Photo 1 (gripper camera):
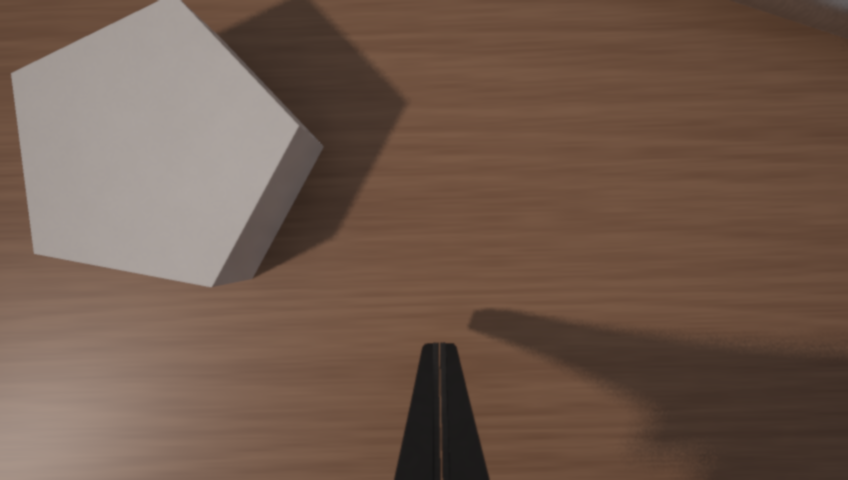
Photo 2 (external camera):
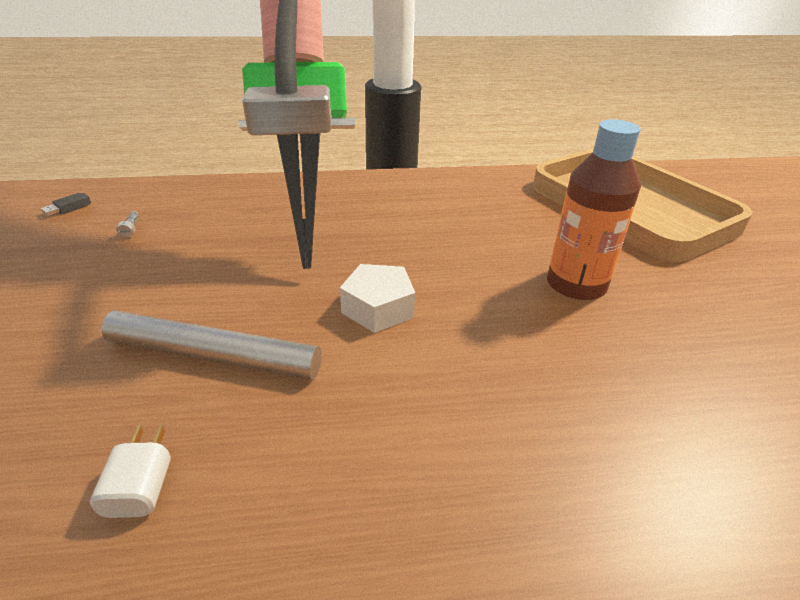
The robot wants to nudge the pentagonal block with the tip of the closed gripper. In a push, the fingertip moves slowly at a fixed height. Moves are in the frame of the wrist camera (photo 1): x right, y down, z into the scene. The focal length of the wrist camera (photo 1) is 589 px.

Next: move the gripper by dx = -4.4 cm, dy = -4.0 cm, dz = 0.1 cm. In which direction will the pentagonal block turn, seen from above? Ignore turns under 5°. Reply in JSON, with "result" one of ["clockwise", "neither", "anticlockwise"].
{"result": "anticlockwise"}
